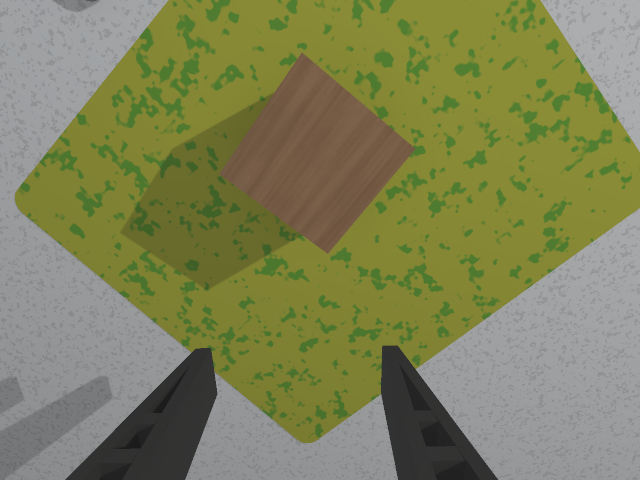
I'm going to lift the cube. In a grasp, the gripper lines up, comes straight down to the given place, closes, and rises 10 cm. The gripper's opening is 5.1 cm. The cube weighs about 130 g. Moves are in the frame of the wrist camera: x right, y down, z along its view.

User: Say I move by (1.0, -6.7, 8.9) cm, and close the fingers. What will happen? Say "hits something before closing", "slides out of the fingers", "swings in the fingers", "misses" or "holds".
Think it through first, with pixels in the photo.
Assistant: Open fingertips: (278, 190) and (371, 188)
Their height above the table: 1.8 cm
Way in: a finger hits the cube at (258, 188).
Answer: hits something before closing

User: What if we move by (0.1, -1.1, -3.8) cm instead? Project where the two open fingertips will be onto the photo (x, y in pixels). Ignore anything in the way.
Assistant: (164, 388) and (421, 385)

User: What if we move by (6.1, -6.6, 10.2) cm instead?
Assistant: (367, 196) and (454, 194)

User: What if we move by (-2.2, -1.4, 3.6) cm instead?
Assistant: (186, 303) and (311, 301)

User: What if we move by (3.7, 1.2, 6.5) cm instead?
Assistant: (330, 347) and (435, 345)

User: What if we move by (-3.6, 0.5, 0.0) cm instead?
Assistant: (97, 388) and (263, 386)

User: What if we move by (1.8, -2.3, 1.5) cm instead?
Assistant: (280, 288) and (427, 285)
